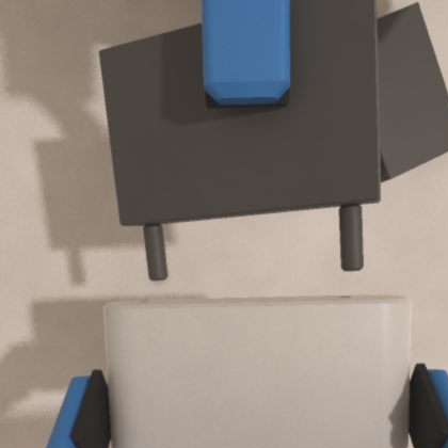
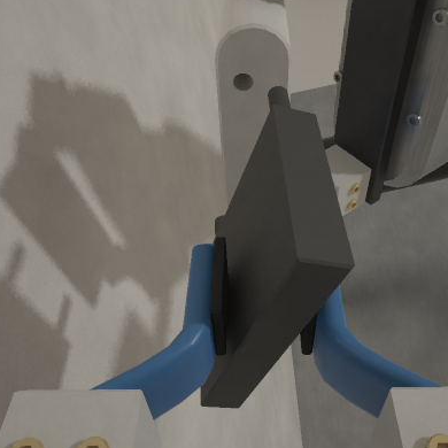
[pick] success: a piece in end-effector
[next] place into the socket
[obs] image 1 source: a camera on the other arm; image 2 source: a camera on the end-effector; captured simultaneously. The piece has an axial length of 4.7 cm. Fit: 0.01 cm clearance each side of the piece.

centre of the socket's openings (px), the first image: (240, 299)
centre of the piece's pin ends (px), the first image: (247, 275)
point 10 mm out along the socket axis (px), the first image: (238, 250)
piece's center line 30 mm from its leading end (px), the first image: (236, 120)
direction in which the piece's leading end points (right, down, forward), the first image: [0.08, 0.98, 0.17]
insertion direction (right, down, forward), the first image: [0.02, 0.99, 0.11]
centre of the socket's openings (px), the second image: (245, 156)
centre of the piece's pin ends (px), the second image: (246, 163)
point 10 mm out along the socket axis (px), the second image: (244, 183)
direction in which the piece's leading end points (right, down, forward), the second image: [-0.07, -0.71, 0.70]
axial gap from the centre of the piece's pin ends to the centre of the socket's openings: 4.8 mm
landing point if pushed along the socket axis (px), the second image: (246, 151)
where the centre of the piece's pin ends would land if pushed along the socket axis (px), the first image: (248, 299)
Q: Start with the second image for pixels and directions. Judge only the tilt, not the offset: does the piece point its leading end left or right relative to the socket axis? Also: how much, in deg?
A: left, 4 deg
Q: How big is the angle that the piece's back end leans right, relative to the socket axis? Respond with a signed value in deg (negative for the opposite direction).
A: 4
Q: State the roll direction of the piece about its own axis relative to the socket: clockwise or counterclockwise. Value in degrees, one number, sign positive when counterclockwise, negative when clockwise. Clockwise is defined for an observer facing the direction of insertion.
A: -19
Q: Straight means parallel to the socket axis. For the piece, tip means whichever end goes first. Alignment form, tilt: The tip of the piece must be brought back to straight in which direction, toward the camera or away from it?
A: The tip must be brought back 3° away from the camera.
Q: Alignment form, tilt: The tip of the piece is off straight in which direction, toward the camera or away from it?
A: The tip is off straight by 3° toward the camera.
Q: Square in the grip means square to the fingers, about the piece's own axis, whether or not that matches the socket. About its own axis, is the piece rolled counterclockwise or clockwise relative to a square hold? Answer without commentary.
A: clockwise
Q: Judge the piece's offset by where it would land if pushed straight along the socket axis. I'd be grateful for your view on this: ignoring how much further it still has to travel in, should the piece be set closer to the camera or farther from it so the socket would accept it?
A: farther
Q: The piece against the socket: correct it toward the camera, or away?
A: away
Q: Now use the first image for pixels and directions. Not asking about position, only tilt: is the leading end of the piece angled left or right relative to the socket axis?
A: right
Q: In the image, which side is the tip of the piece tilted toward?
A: Right
